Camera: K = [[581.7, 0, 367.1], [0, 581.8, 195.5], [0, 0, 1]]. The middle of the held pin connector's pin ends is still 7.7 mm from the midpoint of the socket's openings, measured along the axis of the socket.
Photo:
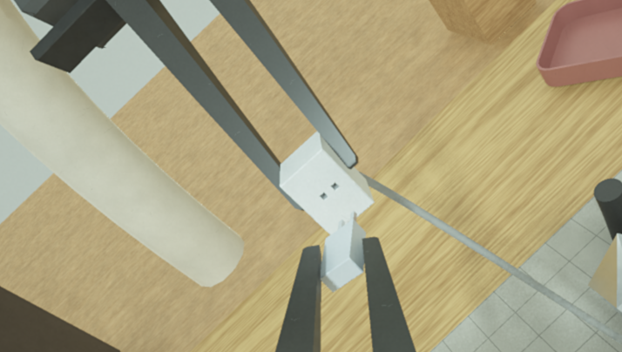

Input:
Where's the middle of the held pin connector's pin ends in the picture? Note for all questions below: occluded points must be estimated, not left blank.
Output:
[347, 217]
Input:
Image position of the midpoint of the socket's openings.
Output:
[329, 191]
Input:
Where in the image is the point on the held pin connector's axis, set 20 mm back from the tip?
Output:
[344, 249]
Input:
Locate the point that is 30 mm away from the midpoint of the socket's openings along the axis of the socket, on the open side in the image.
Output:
[336, 228]
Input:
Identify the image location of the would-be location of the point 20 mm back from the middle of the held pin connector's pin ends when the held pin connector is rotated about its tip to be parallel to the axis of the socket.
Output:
[354, 244]
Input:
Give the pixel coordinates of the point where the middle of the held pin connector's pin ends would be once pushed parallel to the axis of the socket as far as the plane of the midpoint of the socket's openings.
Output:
[345, 208]
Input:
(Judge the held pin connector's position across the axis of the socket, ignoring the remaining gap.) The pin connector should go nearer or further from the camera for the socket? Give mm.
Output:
Nearer, 7.3 mm.
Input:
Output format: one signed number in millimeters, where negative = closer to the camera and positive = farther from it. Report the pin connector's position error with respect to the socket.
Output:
7.3
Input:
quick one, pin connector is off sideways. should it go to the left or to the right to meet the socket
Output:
to the left
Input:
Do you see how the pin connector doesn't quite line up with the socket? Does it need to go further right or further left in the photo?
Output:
It needs to go further left.
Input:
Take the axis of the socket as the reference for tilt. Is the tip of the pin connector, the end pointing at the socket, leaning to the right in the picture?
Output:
Yes
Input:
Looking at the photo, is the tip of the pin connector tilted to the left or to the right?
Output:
To the right.
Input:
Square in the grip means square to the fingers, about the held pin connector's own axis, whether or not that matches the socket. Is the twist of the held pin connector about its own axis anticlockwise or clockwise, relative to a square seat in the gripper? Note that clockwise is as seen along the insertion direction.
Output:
anticlockwise
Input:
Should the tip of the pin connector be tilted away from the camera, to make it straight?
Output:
Yes
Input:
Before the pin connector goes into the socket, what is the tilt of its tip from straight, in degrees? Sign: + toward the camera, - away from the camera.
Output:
+4°
